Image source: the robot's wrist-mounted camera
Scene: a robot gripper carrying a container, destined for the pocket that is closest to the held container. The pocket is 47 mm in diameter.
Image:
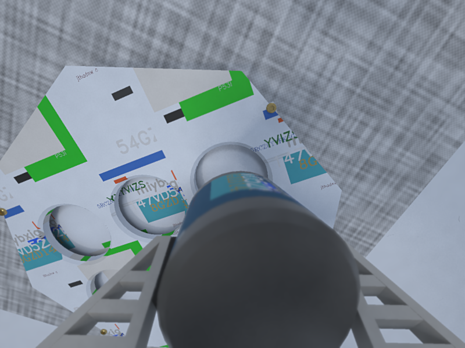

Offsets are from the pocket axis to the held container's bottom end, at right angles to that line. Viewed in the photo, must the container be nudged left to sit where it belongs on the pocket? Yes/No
Yes
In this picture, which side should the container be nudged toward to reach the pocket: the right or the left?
It should be nudged toward the left.
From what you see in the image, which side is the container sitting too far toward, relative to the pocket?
The right
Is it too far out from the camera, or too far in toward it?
Too far in toward the camera, 1.0 mm.
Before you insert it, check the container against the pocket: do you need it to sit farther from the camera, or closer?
Farther
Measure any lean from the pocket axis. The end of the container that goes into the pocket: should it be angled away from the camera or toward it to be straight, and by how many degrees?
Toward the camera, 9.4°
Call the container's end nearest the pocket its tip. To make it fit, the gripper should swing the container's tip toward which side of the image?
Right
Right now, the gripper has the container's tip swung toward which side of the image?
Left
